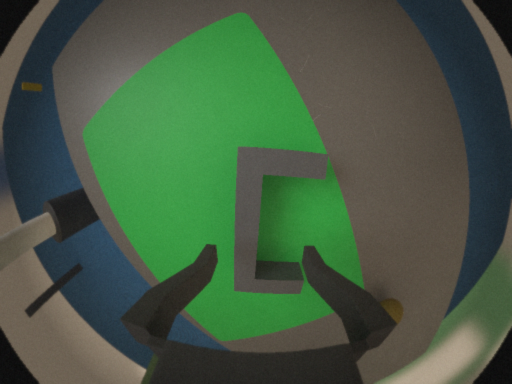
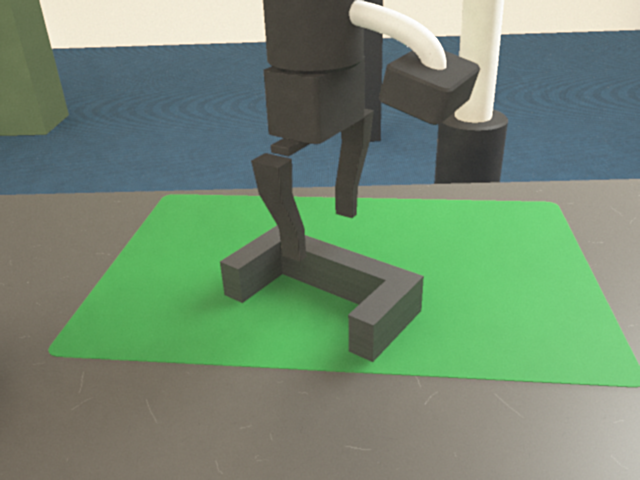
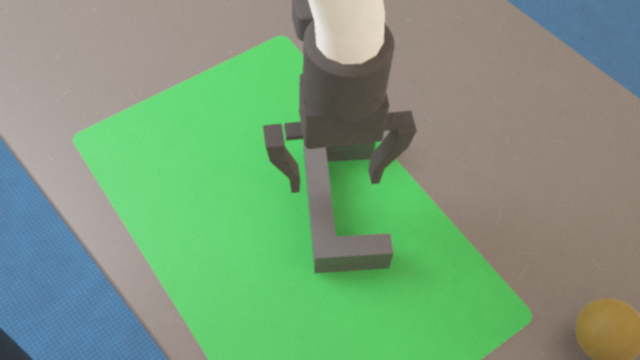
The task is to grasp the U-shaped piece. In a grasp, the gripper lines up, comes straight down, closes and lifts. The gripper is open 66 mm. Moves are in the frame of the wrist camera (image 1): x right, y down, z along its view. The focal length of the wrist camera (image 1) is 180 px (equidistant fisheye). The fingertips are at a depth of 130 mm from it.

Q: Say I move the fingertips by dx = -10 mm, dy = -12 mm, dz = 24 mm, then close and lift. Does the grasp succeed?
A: Yes

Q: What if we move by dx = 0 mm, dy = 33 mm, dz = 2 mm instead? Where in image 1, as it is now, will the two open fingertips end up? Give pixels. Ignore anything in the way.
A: [220, 288] and [299, 289]

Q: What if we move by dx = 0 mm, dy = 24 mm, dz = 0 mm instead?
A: [218, 279] and [300, 281]

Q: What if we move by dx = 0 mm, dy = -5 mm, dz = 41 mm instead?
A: [226, 234] and [293, 235]

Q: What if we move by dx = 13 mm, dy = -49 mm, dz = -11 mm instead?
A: [231, 189] and [326, 190]

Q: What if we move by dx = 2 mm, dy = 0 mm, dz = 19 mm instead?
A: [223, 246] and [299, 247]

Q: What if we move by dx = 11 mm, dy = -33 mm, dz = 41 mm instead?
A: [236, 206] and [304, 207]

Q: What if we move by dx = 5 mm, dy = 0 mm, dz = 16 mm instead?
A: [227, 247] and [304, 248]
